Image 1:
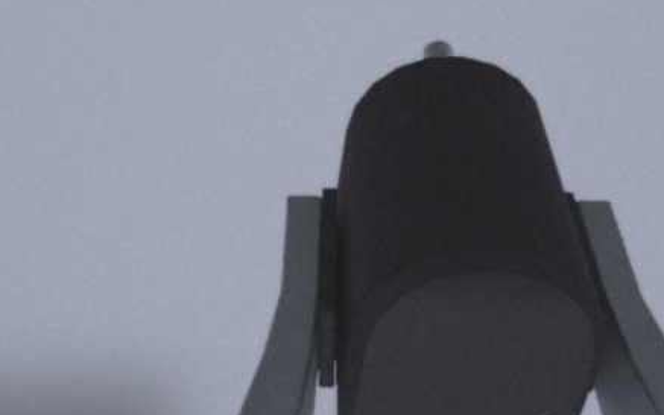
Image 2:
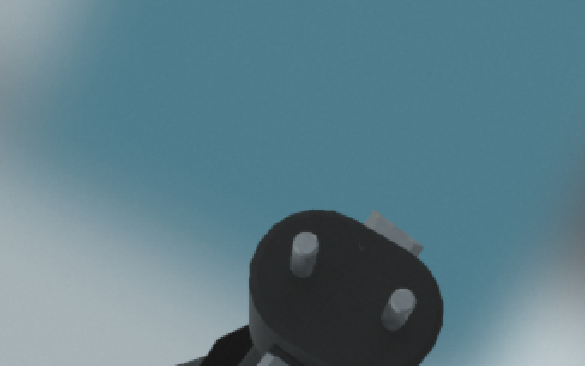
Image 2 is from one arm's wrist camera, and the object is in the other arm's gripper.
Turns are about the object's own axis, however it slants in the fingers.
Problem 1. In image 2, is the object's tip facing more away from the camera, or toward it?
toward
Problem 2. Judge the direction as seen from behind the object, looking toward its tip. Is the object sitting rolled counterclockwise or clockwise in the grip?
clockwise
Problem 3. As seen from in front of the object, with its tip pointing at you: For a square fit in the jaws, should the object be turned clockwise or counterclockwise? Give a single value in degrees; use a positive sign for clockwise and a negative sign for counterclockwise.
6
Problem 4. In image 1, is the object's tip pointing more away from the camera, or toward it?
away
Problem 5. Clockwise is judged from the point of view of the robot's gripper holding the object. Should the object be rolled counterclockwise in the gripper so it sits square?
yes
